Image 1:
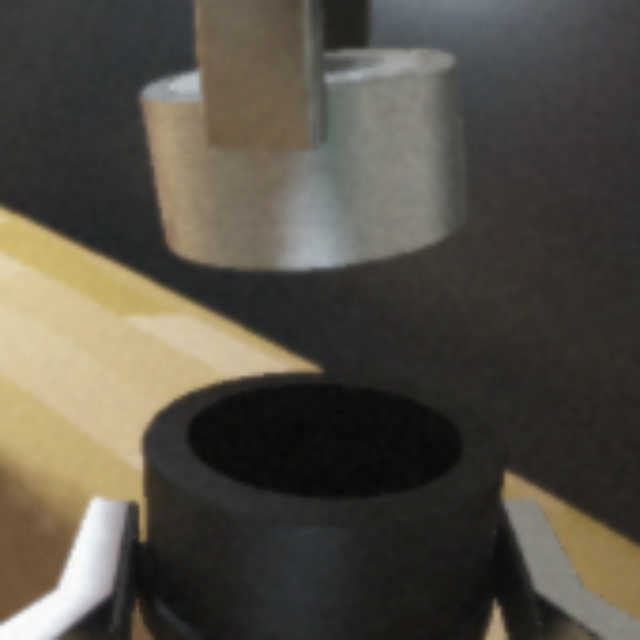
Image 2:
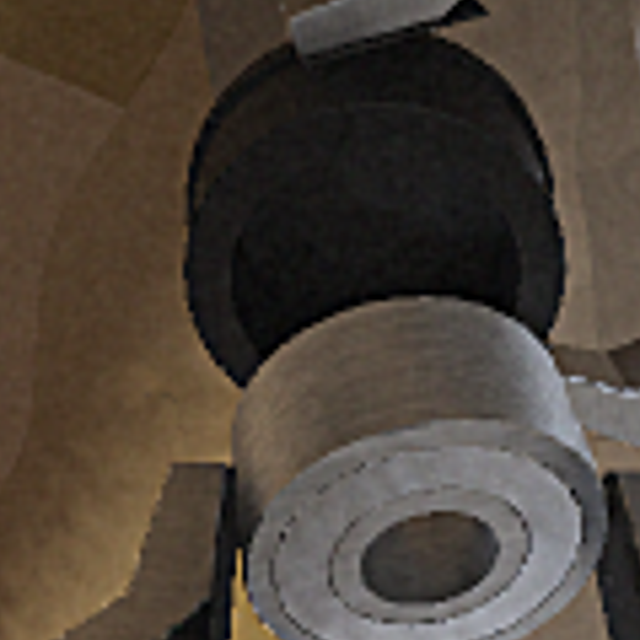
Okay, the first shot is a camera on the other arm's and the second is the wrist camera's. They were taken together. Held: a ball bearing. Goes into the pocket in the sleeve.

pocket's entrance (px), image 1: (325, 432)
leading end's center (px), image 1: (316, 217)
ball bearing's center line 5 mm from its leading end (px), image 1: (311, 175)
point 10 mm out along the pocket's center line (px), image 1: (328, 358)
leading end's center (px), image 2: (399, 433)
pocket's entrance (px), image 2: (376, 283)
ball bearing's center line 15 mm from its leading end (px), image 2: (425, 541)
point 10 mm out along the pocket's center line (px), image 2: (379, 328)
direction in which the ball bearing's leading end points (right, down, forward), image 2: [-0.04, -0.63, 0.78]
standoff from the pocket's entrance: 27.6 mm
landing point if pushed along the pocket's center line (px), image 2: (388, 294)
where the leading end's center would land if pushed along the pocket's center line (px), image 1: (311, 436)
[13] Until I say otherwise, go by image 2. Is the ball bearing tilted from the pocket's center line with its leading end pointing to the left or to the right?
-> left
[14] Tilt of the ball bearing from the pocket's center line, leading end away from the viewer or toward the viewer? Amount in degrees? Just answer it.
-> toward, 6°
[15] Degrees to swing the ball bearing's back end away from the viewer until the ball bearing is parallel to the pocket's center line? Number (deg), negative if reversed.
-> -6
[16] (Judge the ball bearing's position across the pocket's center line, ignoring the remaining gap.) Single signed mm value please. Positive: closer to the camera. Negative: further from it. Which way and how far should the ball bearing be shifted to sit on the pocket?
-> 1.7
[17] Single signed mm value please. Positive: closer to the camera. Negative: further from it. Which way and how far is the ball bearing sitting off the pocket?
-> -1.7
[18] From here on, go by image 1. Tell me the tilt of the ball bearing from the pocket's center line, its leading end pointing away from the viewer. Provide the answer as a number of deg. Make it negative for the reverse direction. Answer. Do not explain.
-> 6
